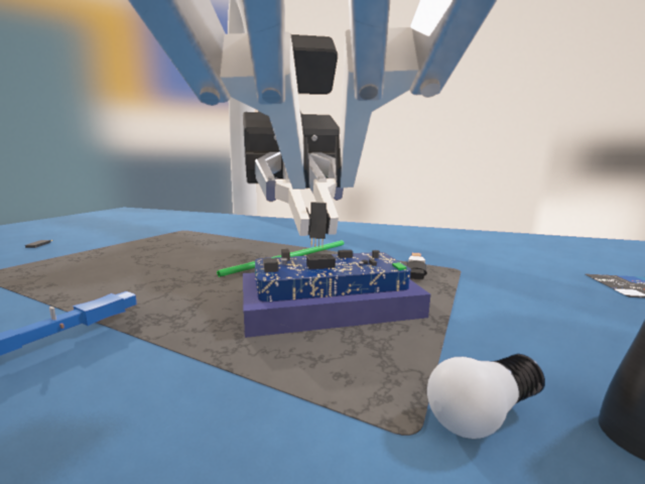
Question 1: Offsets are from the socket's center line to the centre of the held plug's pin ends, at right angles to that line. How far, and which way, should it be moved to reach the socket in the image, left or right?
3 mm right
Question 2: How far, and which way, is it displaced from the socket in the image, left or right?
3 mm left
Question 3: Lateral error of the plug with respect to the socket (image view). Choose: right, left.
Left
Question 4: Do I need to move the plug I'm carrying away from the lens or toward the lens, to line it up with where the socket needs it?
I need to move it toward the lens.
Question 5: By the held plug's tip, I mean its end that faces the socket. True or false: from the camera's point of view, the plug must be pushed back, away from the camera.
False
